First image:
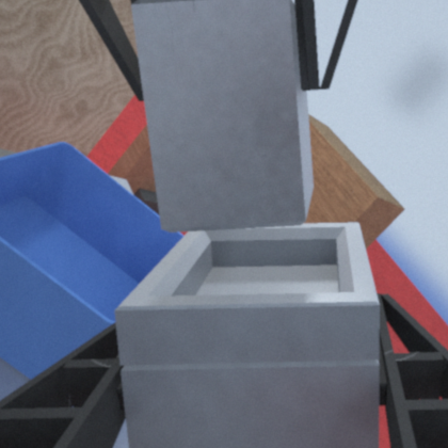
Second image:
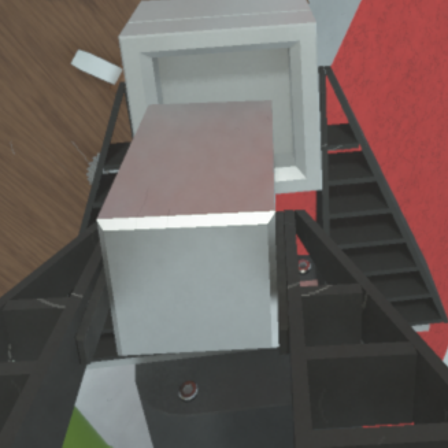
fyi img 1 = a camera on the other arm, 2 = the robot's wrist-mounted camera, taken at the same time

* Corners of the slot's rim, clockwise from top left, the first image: [210, 232], [336, 229], [340, 286], [165, 289]
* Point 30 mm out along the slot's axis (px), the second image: [223, 207]
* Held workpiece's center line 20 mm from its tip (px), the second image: [203, 220]
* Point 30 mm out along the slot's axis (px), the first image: [258, 91]
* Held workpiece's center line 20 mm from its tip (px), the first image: [237, 96]
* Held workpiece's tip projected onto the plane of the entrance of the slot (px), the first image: [250, 260]
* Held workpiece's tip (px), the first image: [248, 210]
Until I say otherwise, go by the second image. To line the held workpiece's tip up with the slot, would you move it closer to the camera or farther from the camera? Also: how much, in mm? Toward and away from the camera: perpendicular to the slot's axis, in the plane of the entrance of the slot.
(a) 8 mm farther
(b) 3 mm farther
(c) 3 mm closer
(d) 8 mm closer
c
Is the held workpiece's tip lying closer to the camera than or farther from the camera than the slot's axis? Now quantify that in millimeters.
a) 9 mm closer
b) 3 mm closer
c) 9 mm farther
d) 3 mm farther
d
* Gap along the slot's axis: 9 mm
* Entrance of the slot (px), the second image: [226, 118]
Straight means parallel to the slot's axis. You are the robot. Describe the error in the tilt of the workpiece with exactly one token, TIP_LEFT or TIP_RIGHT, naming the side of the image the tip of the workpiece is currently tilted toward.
TIP_RIGHT
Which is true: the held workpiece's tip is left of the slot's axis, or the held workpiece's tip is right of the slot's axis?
Left
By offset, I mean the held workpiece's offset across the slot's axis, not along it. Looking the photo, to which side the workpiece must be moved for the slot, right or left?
Right
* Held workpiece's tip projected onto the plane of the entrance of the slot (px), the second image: [216, 130]
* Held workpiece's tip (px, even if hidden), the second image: [214, 153]
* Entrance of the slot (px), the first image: [265, 254]
